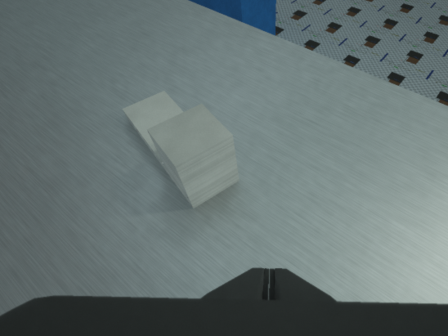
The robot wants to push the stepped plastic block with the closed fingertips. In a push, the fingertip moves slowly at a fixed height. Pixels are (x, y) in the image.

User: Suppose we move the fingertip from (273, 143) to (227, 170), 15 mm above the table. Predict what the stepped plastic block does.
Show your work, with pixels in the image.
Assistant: In the image, it goes mostly left.
The center of mass is at (186, 147). Projected to the push's height, it's at (187, 152).
The push's line passes below the center of mass.
Pushing left, below the center of mass, turns it clockwise.
Answer: It slides, and turns clockwise by about 25° (seen from above).
